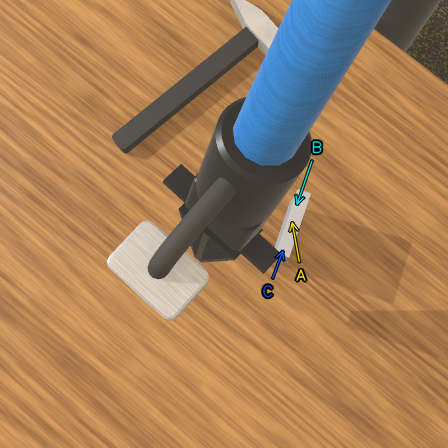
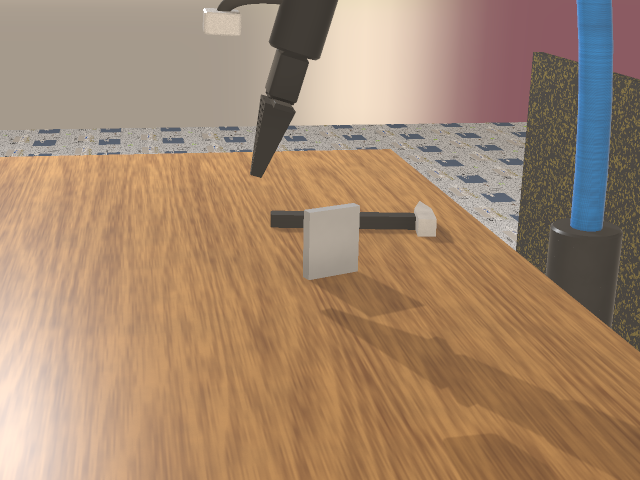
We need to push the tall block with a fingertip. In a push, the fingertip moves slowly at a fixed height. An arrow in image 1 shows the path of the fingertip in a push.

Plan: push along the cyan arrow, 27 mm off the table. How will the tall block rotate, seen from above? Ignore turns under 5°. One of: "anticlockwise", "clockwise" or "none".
none
